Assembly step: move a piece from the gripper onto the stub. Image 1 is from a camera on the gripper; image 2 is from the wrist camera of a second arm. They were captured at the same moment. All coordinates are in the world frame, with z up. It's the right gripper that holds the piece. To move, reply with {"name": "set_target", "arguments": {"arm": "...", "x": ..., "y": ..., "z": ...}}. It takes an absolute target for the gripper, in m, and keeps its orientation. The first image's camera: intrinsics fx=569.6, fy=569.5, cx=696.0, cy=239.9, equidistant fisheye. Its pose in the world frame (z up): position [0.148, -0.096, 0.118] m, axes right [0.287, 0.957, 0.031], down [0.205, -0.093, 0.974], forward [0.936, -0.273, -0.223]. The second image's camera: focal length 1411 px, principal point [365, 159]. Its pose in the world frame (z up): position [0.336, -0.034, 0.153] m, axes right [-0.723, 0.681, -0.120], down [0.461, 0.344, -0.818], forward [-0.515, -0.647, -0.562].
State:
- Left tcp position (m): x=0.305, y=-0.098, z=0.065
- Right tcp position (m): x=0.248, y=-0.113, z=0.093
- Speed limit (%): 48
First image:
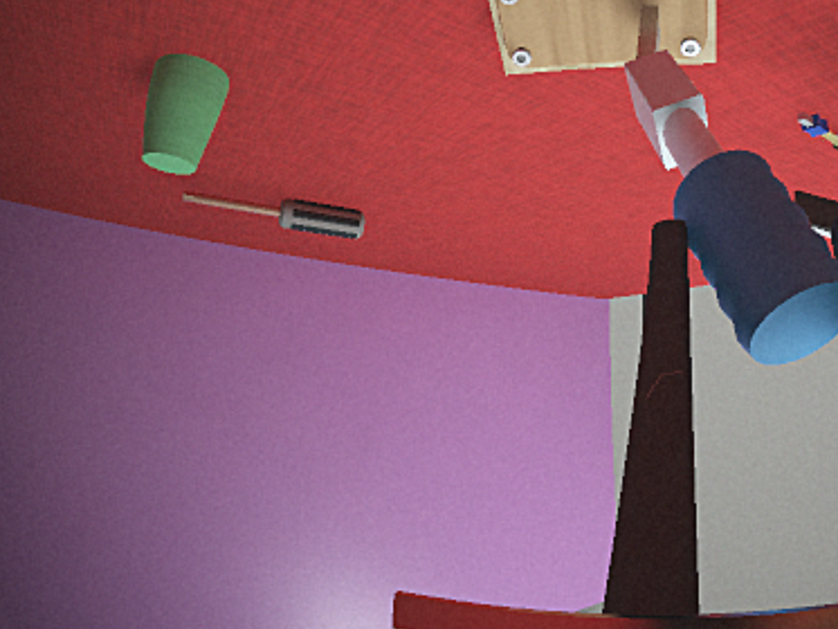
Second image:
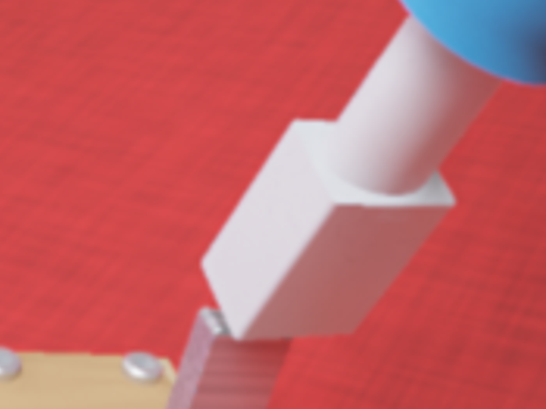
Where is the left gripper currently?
x=0.305, y=-0.098, z=0.065
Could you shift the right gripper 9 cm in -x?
{"name": "set_target", "arguments": {"arm": "right", "x": 0.158, "y": -0.113, "z": 0.093}}
